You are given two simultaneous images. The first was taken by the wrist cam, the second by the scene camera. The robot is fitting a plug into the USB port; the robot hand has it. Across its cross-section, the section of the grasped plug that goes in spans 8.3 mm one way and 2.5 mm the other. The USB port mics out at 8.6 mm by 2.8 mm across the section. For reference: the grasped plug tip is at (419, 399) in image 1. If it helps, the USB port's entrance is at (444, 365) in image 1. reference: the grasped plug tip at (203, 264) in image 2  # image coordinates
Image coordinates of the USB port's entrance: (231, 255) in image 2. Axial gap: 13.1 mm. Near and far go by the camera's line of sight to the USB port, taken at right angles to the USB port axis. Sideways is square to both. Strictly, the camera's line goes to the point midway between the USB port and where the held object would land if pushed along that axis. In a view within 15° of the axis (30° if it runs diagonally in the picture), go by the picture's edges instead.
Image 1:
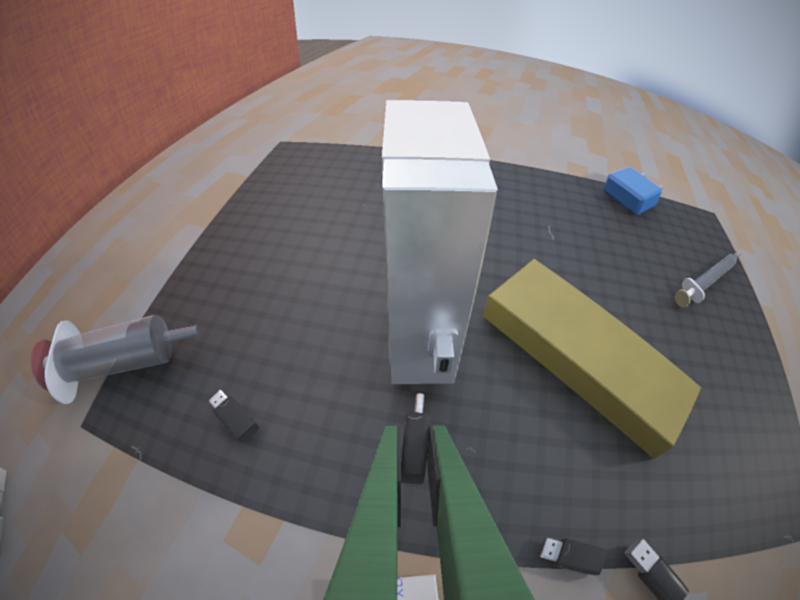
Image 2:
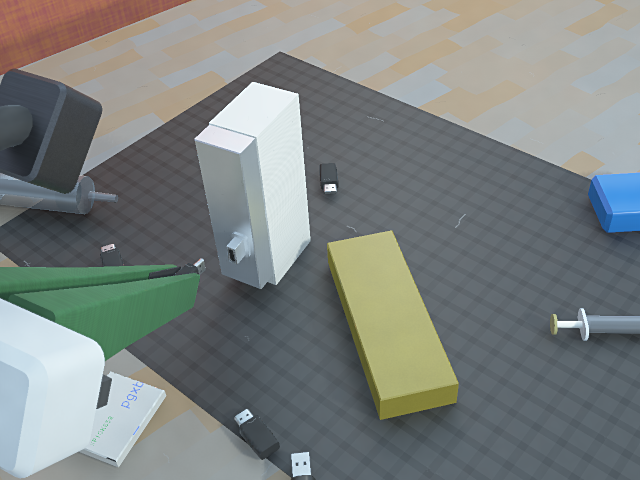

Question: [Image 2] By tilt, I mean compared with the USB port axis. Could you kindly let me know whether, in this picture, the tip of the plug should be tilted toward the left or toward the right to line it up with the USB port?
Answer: The tip should be tilted toward the left.

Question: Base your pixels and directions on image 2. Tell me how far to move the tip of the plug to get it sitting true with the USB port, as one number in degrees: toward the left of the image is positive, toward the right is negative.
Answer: 6.2°

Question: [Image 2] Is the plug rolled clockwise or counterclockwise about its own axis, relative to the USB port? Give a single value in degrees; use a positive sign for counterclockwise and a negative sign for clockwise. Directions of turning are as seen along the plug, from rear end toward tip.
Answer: 0.0

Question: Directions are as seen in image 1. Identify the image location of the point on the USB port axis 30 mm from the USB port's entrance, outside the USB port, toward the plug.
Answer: (449, 452)

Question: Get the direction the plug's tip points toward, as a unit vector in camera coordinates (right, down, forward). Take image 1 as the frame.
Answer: [0.11, -0.73, 0.67]

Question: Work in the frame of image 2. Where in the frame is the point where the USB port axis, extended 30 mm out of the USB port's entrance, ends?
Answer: (198, 294)

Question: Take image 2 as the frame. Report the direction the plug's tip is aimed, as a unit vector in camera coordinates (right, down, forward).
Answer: [0.57, -0.56, 0.60]

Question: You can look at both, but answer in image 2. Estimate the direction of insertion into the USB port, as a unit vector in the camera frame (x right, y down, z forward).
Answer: [0.48, -0.63, 0.61]

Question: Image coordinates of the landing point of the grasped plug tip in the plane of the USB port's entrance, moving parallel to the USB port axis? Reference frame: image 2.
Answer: (217, 247)

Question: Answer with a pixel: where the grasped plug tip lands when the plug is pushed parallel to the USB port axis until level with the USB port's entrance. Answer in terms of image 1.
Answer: (418, 362)
